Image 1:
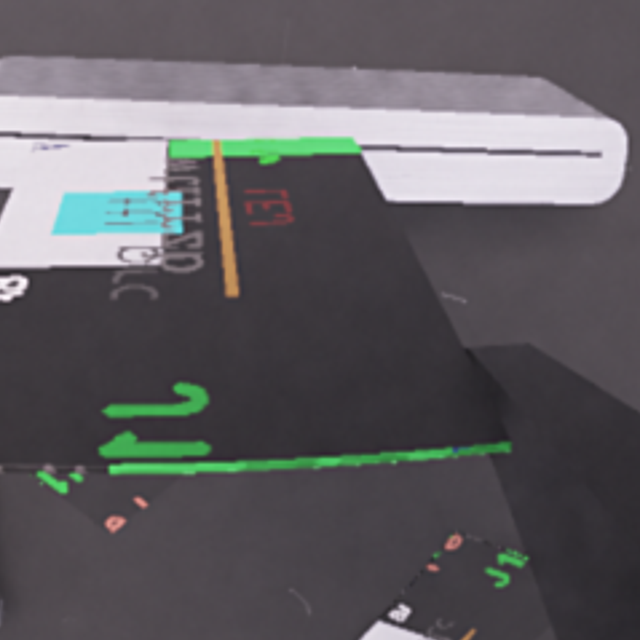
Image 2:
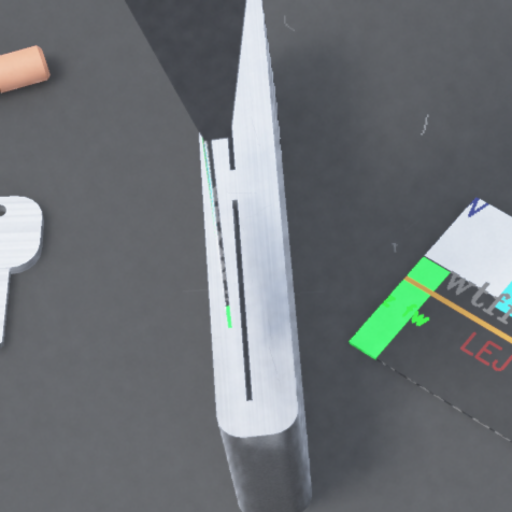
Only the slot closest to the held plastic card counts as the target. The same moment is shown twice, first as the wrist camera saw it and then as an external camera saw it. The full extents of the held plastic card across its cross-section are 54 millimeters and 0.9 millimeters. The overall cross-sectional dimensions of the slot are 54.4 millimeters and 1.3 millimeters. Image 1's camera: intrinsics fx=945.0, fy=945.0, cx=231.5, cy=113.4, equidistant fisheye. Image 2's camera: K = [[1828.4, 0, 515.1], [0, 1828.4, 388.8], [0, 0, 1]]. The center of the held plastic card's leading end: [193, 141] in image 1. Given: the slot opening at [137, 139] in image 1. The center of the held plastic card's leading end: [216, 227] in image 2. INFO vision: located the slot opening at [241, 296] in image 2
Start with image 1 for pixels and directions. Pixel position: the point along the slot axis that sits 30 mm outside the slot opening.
[126, 192]
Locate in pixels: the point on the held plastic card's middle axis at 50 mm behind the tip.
[199, 278]
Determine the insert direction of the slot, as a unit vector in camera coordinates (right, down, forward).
[-0.04, -0.24, 0.97]
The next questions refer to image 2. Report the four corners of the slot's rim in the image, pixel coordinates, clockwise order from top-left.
[232, 203], [237, 202], [252, 396], [246, 397]
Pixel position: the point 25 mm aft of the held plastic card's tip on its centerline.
[207, 155]
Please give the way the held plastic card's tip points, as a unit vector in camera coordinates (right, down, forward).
[-0.07, 0.53, 0.84]
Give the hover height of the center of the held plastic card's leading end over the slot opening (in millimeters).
13 mm
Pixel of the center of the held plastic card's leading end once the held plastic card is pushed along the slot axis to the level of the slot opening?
[223, 261]
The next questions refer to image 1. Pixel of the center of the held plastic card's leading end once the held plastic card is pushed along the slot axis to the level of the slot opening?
[193, 122]
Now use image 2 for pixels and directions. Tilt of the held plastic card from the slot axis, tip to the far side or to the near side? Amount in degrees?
0 degrees
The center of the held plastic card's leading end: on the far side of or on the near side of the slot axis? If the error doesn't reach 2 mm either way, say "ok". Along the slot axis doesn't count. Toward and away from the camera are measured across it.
Far side
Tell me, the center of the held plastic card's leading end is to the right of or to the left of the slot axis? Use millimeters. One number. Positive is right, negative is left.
-2
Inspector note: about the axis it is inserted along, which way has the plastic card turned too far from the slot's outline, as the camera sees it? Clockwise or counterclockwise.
counterclockwise
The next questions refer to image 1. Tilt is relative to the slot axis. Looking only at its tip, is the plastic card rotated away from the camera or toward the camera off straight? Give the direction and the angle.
Toward the camera, 3°
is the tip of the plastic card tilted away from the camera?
no
